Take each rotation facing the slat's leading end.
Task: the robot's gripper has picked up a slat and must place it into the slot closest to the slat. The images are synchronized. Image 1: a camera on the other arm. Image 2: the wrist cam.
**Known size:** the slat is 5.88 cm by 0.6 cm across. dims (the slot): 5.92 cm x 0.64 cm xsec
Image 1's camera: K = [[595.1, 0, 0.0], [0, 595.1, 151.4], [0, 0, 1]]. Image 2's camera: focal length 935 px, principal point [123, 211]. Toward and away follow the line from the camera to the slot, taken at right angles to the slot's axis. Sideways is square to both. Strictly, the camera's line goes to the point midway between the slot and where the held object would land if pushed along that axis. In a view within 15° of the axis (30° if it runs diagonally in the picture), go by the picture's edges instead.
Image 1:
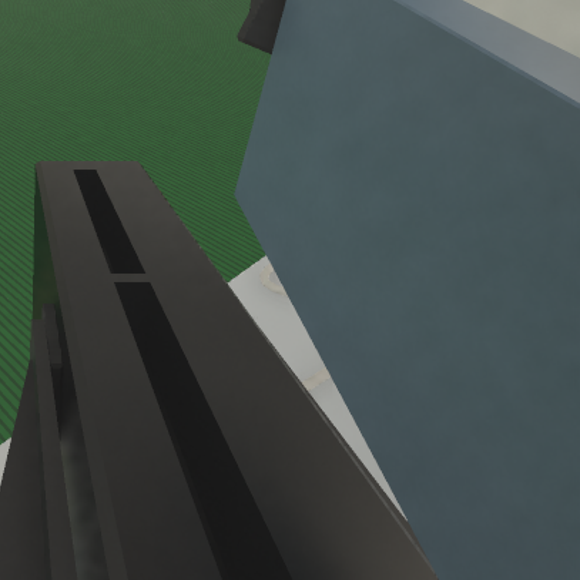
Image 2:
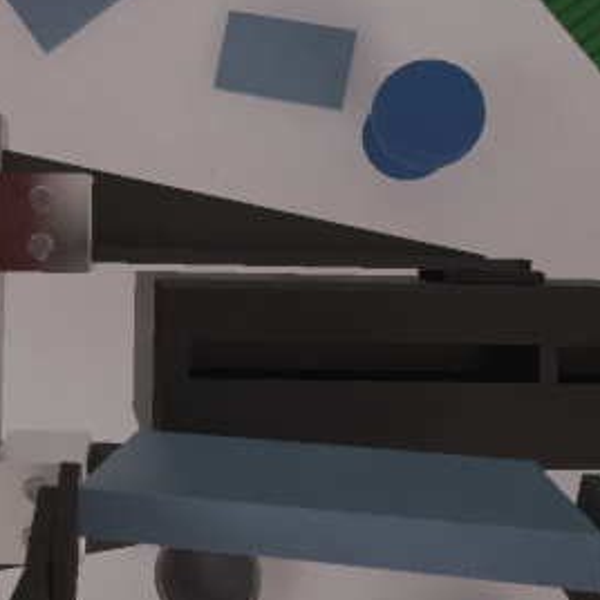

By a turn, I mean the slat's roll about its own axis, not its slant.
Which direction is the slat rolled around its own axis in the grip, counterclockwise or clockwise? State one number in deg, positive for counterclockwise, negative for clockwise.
+1
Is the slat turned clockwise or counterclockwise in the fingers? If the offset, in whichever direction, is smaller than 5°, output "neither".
neither
